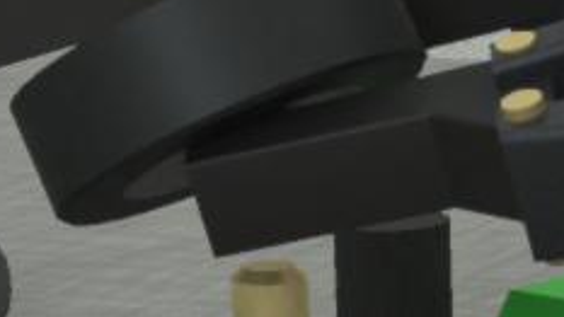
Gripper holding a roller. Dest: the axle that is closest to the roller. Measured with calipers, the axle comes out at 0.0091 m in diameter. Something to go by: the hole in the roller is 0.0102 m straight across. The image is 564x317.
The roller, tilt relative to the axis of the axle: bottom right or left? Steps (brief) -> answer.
Bottom at (244,144)
10 mm back along its center line: (210,66)
If it were straight, that would be at (240,58)
The difference has a component of 31.1 px left
At about 8.64 px/mm, that's 31.1 / 8.64 = 3.6 mm
Its top leans asin(3.6 / 10) = 21° that way, so its bottom points right
Answer: Right
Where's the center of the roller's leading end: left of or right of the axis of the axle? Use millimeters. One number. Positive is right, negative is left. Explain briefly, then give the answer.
Bottom at (244,144), axle at (268,265)
Gap along the axis ≈ 15.2 mm
Pushed straight on, it lands at (249,272)
Its miss has a component of 19.3 px left
Scale that way ≈ 8.54 px/mm
Offset = 19.3 / 8.54 = 2.3 mm
Answer: -2.3
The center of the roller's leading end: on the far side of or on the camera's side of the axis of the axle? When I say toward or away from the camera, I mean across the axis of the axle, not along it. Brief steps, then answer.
Bottom at (244,144), axle at (268,265)
Gap along the axis ≈ 15.2 mm
Pushed straight on, it lands at (249,272)
Its miss has a component of 6.4 px towards the camera
Scale that way ≈ 1.77 px/mm
Offset = 6.4 / 1.77 = 3.6 mm
Answer: Camera's side
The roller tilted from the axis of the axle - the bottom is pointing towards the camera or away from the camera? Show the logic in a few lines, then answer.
If it were straight, the roller would be seen about 80° from end-on
It's seen about 99° from end-on
Its top leans 99 - 80 = 19° away from the camera, so its bottom points towards the camera
Answer: Towards
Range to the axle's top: 43.6 cm
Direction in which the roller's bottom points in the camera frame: [0.39, 0.91, -0.13]
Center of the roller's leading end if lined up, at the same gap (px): (263,138)
